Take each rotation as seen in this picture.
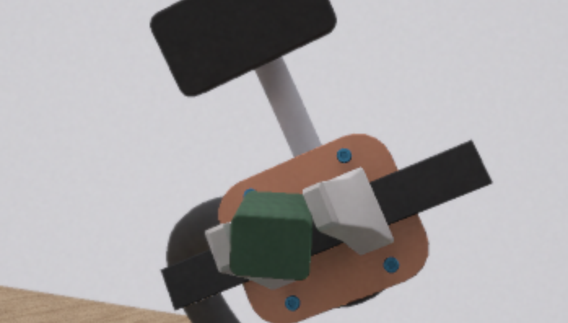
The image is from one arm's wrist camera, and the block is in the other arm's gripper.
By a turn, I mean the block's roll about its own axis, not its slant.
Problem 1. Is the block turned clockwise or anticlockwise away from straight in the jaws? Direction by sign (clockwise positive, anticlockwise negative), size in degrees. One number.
27

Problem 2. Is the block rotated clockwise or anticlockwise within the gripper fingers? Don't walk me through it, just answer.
Clockwise
